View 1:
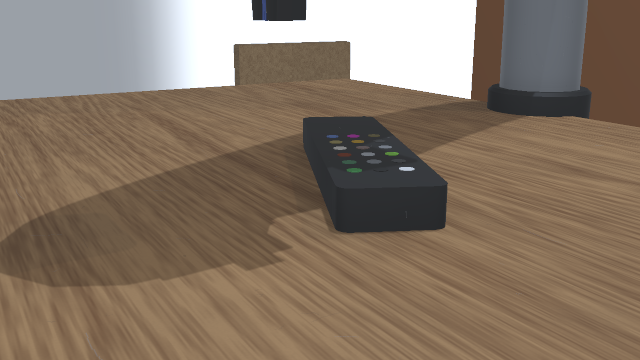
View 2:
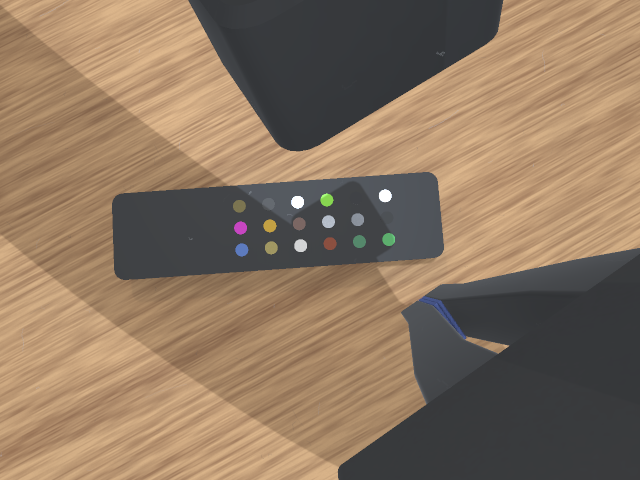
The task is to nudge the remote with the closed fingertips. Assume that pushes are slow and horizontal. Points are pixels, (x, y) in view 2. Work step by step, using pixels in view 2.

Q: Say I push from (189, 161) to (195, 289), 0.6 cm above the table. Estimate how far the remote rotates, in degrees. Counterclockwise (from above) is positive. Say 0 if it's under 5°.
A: Center of mass: (279, 227)
Looking along the push, its line passes 5.0 cm right of the center of mass.
Pushing on the right turns it counterclockwise.
Answer: 34
